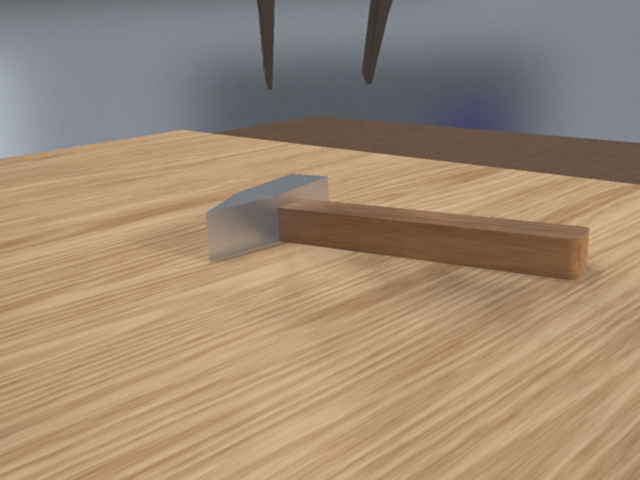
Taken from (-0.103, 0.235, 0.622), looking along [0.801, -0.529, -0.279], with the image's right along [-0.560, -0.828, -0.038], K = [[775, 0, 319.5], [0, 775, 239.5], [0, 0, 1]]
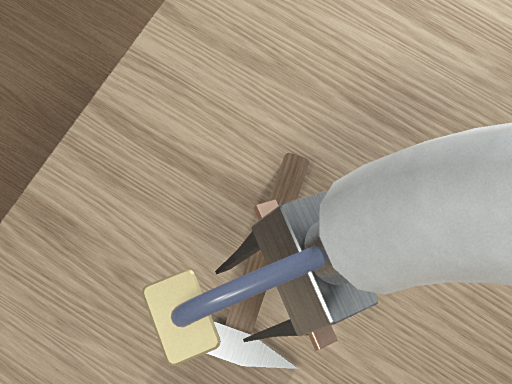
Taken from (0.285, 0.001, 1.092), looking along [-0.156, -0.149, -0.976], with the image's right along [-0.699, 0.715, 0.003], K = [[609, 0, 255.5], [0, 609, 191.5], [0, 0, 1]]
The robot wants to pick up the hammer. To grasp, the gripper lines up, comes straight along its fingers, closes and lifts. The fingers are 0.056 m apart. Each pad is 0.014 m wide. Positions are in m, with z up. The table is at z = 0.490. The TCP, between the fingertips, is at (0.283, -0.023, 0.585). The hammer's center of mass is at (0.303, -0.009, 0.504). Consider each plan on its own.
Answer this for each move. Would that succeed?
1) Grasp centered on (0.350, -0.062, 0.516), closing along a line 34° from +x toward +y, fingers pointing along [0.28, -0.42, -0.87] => No.
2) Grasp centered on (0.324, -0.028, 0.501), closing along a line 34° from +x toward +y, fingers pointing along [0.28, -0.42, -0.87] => Yes.
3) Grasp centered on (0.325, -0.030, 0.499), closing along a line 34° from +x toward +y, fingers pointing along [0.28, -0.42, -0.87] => Yes.
